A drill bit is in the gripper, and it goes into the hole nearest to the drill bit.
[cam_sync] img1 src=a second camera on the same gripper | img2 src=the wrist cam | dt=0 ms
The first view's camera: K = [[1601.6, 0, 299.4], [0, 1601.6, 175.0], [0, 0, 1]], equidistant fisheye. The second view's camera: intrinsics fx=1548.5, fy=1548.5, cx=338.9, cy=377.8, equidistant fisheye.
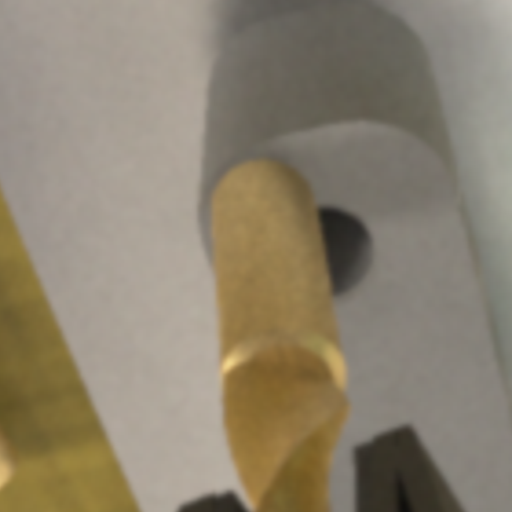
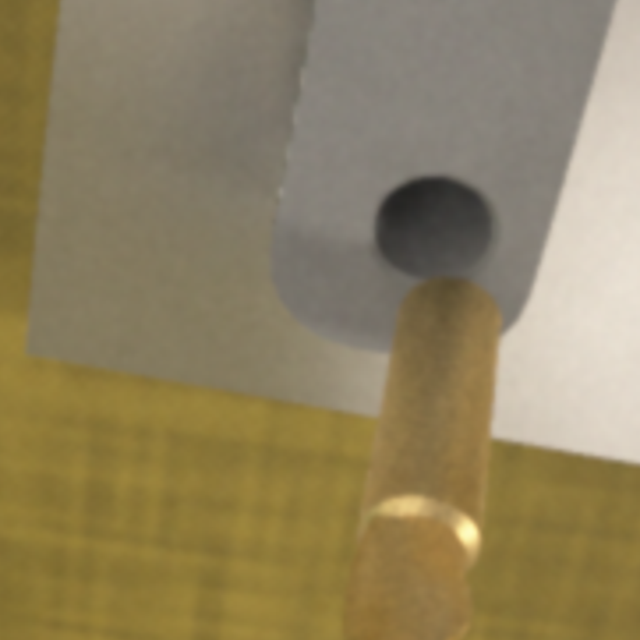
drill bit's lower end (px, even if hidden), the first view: (262, 201)
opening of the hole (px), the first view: (318, 257)
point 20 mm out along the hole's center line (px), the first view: (322, 356)
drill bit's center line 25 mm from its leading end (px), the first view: (275, 307)
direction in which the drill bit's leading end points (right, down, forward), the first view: [-0.07, -0.43, 0.90]
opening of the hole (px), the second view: (433, 232)
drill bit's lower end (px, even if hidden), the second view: (450, 313)
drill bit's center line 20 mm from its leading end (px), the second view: (435, 420)
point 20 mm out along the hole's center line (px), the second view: (435, 325)
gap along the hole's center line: 0.7 mm
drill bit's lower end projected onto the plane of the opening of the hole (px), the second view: (450, 310)
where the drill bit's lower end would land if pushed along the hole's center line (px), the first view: (262, 198)
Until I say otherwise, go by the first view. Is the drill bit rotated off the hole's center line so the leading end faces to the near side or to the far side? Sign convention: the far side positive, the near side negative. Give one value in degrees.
+5.7
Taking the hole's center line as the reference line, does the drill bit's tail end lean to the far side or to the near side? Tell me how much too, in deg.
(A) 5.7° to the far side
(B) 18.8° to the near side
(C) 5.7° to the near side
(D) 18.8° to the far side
C
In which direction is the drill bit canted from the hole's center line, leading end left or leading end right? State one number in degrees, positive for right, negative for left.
-3.5
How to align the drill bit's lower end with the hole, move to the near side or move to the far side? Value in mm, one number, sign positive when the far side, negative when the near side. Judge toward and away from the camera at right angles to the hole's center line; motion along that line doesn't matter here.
+8.6
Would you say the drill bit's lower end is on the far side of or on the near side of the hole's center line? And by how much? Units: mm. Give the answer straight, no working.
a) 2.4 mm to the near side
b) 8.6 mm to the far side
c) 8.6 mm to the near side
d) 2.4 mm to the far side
c
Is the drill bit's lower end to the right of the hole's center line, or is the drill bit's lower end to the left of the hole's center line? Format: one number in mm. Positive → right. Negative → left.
-6.6
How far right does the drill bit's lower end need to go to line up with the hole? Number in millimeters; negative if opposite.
+6.6
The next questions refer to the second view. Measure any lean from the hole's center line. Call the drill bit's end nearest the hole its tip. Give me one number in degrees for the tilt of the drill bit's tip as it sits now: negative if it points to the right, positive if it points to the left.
-5.8°
